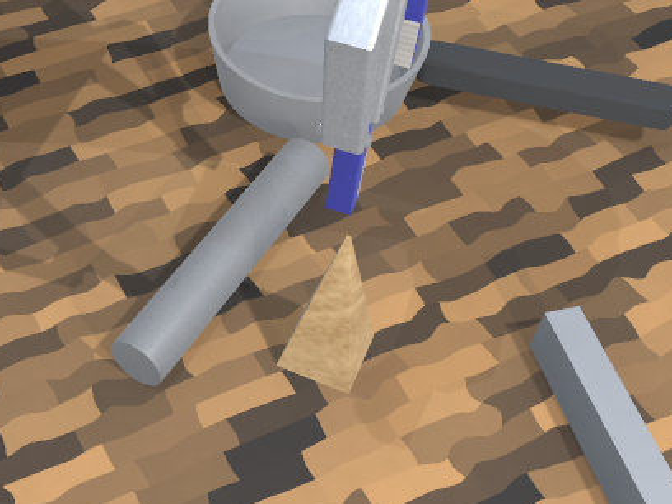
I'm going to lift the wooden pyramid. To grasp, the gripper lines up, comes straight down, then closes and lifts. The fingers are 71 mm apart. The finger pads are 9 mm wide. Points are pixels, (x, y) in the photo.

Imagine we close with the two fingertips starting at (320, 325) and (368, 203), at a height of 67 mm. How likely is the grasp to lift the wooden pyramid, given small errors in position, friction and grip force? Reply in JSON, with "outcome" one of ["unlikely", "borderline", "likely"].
{"outcome": "likely"}
